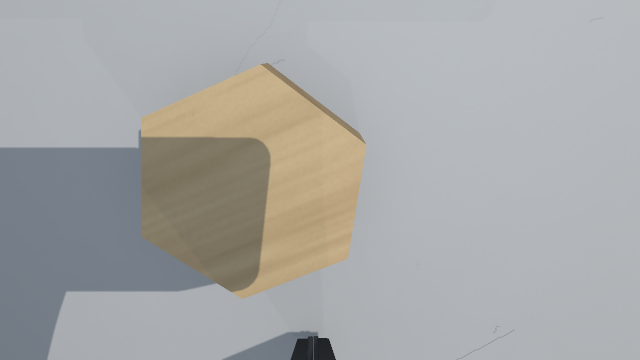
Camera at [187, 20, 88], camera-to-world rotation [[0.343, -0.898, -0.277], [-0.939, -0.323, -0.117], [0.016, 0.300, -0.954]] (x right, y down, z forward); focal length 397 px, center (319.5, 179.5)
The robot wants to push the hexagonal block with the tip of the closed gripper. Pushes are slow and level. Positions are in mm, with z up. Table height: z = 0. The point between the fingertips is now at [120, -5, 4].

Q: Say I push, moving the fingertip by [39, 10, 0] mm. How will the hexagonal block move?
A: It slides, and turns counterclockwise by about 25° (seen from above).

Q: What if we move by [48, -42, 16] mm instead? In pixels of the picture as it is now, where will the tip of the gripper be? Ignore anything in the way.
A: [598, 274]
